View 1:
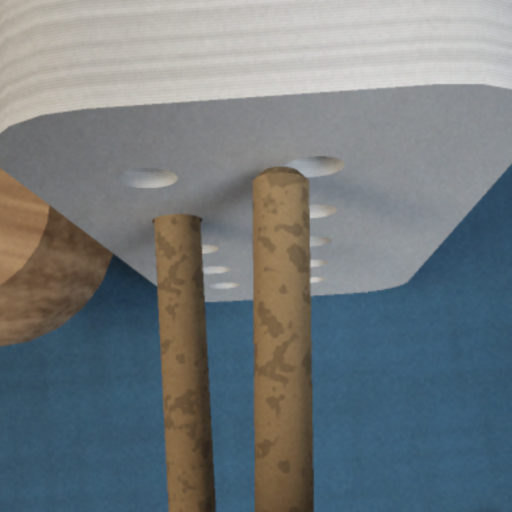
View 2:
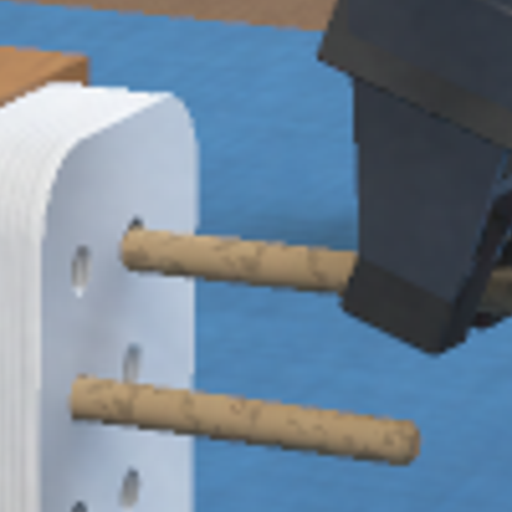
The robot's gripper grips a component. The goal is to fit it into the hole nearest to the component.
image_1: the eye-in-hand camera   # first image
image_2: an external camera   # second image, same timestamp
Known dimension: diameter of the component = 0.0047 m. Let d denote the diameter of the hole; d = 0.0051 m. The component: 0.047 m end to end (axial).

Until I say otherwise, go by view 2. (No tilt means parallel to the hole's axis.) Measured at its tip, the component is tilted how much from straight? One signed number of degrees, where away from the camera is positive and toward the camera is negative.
+3°
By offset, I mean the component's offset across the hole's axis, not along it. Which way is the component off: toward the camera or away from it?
Toward the camera, 3 mm.
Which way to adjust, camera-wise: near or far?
Far.
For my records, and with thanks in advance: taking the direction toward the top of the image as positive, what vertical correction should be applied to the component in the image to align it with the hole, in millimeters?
+1 mm
